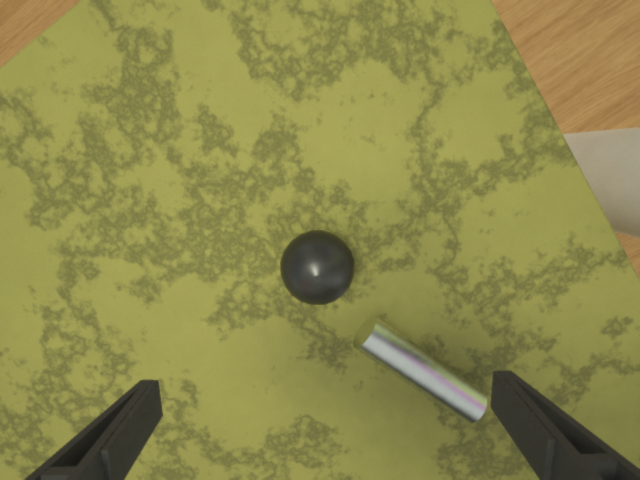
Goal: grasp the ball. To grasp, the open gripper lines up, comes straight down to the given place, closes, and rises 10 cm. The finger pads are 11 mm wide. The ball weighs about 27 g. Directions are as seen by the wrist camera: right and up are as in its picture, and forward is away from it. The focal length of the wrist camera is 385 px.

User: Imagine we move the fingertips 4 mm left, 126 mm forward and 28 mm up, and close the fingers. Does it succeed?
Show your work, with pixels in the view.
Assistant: Open fingertips: (243, 262) and (389, 258)
Their height above the table: 22 mm
Way in: clear.
The fingers overlap it by 22 mm from their tips.
Width at the pads: 43 mm
Once gripped, the pads press on it head-on.
Weight: about 27 g
Center of mass: (317, 267), 5 mm horizontally from the middle of where it's gripped
The pads can hold that.
Answer: Yes.

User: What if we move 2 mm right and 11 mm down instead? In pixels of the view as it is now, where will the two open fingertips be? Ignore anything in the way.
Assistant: (169, 437) and (498, 429)
